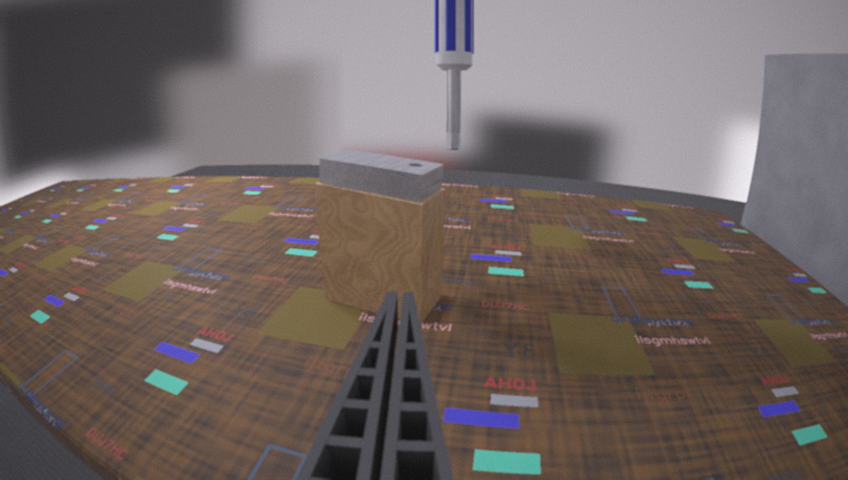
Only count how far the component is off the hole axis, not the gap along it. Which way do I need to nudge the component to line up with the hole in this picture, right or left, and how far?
Left, 21.3 mm
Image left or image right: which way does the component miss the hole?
Image right
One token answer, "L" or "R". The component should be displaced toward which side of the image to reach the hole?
L
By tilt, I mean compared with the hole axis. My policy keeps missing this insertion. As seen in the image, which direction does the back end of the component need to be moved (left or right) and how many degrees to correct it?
Right, 4.8 degrees
